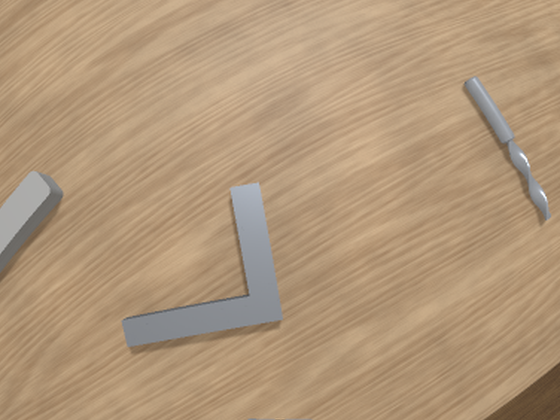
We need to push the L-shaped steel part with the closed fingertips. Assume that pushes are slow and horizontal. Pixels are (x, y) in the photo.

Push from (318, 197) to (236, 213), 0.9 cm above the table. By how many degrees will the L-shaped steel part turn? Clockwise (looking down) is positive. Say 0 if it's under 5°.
-20
